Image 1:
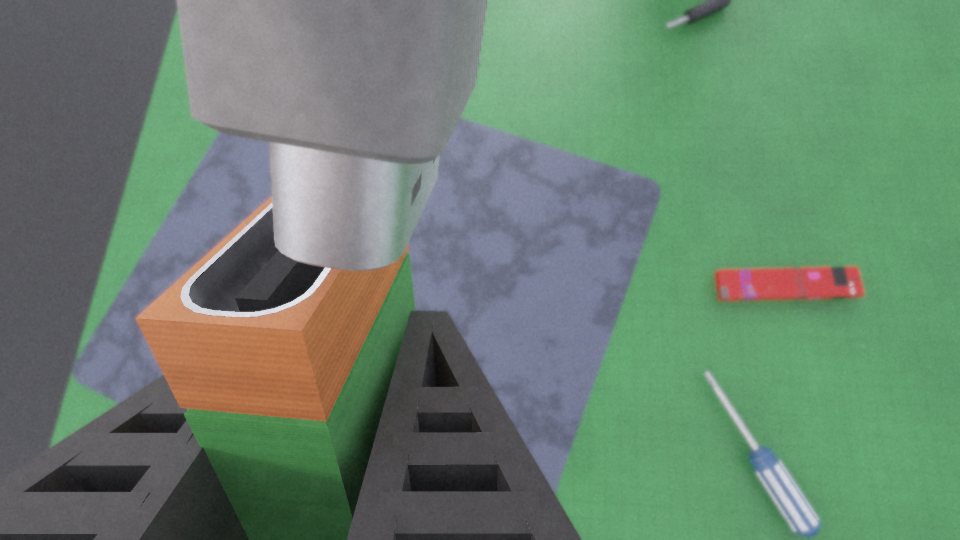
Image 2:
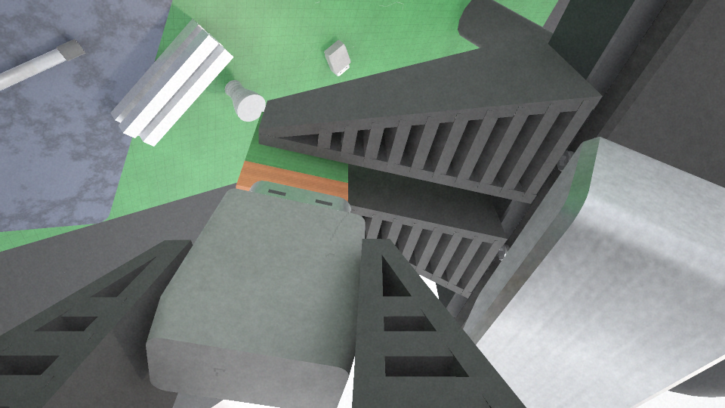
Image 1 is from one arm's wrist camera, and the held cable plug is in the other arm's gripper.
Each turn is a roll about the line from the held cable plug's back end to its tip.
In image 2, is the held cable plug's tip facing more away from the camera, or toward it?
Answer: Away

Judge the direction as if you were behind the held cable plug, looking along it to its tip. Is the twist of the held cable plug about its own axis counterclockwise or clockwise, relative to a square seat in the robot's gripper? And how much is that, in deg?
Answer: 15.4 deg clockwise

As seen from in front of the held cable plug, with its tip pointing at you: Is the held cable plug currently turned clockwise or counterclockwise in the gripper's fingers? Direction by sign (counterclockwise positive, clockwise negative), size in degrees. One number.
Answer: 15.4

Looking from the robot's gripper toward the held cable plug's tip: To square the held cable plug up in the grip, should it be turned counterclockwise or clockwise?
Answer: Counterclockwise

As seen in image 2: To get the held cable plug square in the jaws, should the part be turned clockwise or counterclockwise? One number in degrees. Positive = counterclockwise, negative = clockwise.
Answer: 15.4
